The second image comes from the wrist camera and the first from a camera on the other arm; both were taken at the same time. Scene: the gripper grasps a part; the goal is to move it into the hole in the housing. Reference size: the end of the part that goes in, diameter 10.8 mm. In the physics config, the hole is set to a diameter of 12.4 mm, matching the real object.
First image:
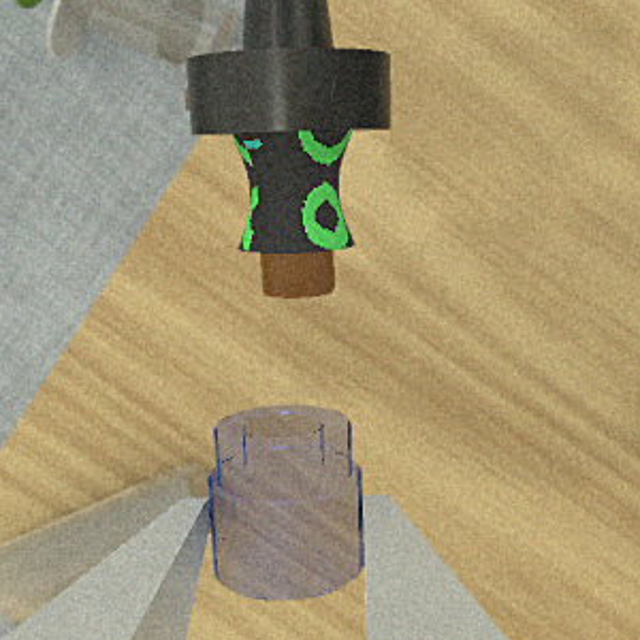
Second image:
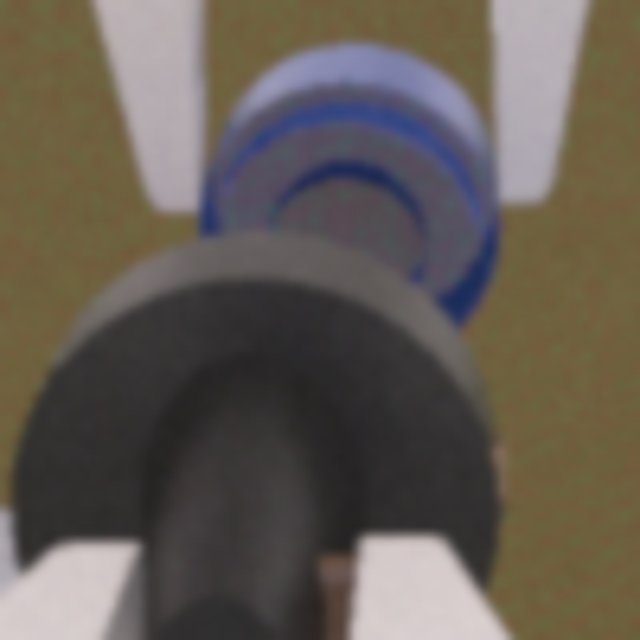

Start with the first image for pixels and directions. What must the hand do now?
Shift the part 3.3 mm left. Then slide it straight in.
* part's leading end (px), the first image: (298, 292)
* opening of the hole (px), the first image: (282, 423)
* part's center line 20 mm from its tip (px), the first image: (292, 153)
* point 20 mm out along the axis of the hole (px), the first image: (276, 295)
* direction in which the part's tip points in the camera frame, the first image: [0.03, 0.96, 0.27]
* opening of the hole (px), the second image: (344, 258)
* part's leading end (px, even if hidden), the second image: (286, 343)
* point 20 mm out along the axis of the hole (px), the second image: (333, 335)
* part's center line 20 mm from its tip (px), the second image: (268, 440)
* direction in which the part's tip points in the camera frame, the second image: [0.02, -0.24, 0.97]
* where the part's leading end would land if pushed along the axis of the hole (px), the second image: (302, 264)
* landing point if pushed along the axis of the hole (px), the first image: (303, 422)
